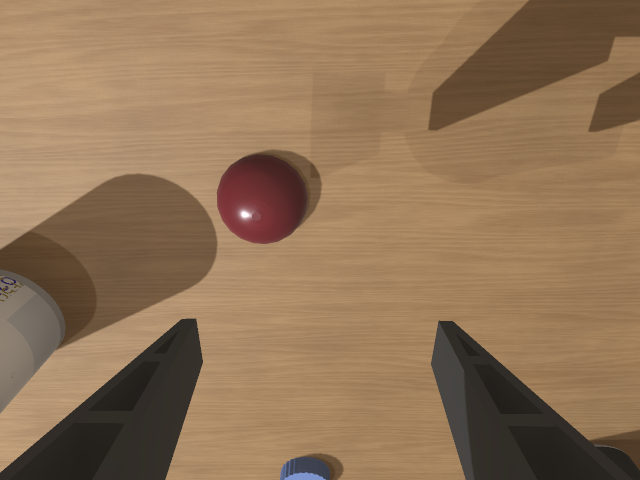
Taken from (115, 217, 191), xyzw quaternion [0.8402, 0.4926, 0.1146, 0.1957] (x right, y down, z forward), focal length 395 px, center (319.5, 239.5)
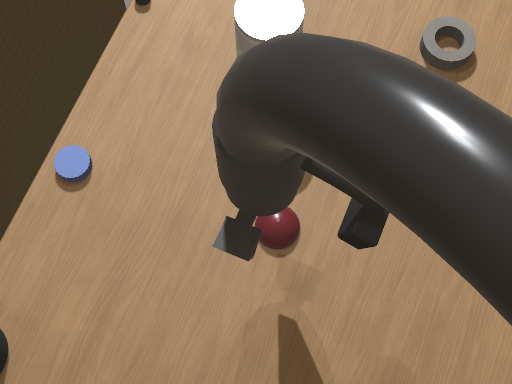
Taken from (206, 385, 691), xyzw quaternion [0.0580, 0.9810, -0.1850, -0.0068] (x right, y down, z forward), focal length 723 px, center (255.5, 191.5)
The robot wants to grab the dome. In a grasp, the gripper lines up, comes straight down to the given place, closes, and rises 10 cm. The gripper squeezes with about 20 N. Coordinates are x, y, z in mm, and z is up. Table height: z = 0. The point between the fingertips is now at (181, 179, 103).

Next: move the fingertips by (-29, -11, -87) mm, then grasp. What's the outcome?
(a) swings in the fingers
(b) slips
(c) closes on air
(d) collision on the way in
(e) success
b

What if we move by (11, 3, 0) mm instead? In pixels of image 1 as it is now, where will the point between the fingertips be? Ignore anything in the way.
(344, 362)

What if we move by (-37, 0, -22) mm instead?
(256, 207)

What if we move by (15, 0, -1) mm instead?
(342, 374)

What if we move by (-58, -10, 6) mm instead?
(147, 199)

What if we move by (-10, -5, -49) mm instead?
(295, 244)

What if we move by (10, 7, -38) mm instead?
(346, 285)
